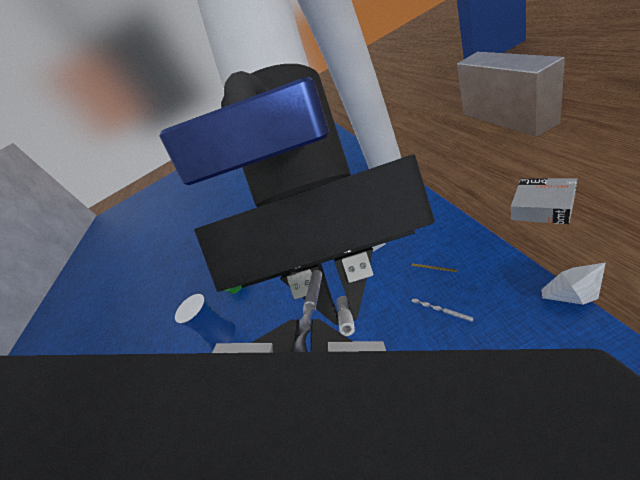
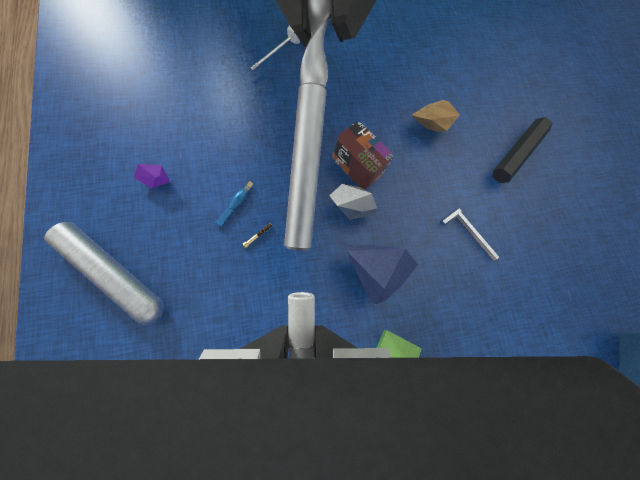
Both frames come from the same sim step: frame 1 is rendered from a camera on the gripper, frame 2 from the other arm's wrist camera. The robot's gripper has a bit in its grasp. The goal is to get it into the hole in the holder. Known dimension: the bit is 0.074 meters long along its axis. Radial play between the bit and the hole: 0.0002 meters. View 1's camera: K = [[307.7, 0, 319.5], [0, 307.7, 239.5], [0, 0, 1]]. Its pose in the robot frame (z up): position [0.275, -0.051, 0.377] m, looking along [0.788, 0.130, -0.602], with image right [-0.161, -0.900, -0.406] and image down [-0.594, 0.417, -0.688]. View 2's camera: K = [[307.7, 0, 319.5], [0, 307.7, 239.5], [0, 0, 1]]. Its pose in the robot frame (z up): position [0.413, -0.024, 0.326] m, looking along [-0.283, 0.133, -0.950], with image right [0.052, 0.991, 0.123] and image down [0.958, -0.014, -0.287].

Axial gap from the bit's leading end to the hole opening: 24.4 mm
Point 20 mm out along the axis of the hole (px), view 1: (349, 348)
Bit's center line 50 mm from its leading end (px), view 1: (304, 331)

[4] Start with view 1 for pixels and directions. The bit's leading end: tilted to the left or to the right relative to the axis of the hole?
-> Right

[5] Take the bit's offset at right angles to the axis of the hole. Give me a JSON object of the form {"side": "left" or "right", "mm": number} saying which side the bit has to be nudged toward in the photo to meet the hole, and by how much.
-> {"side": "right", "mm": 15.1}
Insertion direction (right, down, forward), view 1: [0.00, -0.31, 0.95]
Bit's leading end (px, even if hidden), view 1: (317, 274)

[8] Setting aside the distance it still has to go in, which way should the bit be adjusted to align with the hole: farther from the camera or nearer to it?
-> Farther
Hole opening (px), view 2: (301, 295)
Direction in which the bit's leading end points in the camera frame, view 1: [0.09, -0.35, 0.93]
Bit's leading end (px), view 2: (297, 249)
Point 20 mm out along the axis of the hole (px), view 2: (300, 244)
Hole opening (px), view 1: (347, 329)
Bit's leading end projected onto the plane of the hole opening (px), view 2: (298, 361)
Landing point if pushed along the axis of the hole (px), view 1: (317, 258)
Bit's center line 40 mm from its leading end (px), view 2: (316, 52)
